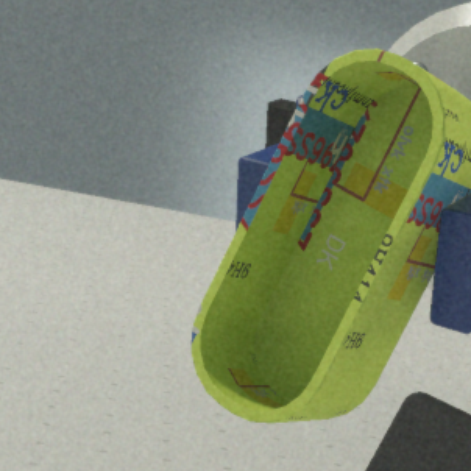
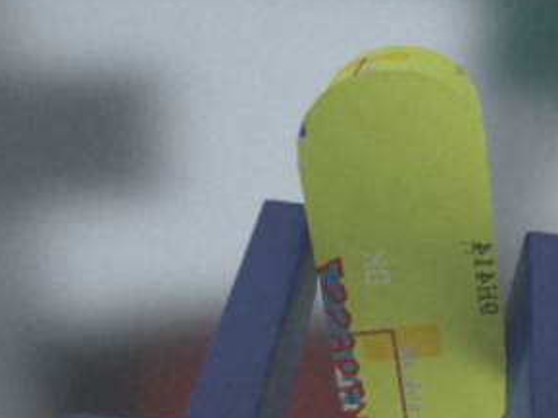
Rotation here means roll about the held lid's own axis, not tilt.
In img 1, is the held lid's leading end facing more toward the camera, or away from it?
Toward
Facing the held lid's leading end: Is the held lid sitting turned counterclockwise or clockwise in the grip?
Clockwise
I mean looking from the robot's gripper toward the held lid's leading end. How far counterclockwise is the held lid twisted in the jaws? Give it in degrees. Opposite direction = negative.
13
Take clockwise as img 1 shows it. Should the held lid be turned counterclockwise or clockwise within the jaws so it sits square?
Counterclockwise
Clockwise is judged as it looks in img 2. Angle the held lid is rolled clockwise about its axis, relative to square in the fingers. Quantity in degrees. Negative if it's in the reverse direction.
-13
